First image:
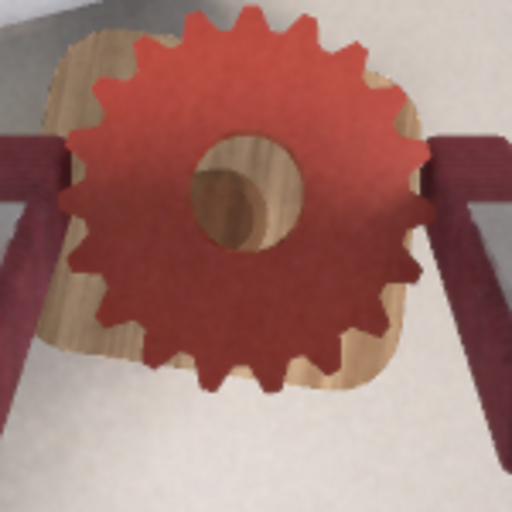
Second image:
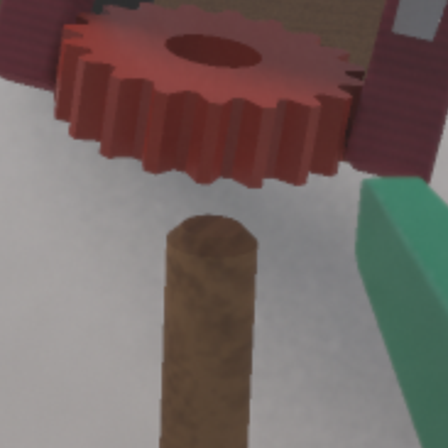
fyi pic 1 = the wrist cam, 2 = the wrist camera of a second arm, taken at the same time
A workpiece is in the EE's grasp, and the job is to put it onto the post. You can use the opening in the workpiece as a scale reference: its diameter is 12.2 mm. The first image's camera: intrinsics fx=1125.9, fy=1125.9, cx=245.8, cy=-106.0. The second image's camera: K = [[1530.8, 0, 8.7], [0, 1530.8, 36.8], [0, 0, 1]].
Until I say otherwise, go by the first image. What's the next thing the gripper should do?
Tilt the workpiece's back end 7° right, pivoting on its leading end. Shift the workpiece 1.2 mm left and 3.0 mm down in the image. Then guide it straight on.
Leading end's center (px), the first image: (246, 192)
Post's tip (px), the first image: (221, 218)
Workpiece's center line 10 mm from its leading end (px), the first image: (246, 191)
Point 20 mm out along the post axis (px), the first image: (241, 223)
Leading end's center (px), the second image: (200, 125)
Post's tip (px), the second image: (212, 225)
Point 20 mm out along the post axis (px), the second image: (218, 78)
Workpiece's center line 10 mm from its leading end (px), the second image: (213, 50)
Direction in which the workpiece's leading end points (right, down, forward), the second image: [-0.11, 0.94, 0.32]
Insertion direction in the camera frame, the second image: [0.00, 0.97, 0.26]
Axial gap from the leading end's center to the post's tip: 14.5 mm
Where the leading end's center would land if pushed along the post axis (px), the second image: (196, 232)
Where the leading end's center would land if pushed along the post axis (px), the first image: (231, 192)
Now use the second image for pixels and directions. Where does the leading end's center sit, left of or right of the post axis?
Left
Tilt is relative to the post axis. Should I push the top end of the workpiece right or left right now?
Left
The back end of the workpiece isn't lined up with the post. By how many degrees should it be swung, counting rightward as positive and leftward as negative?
-7°
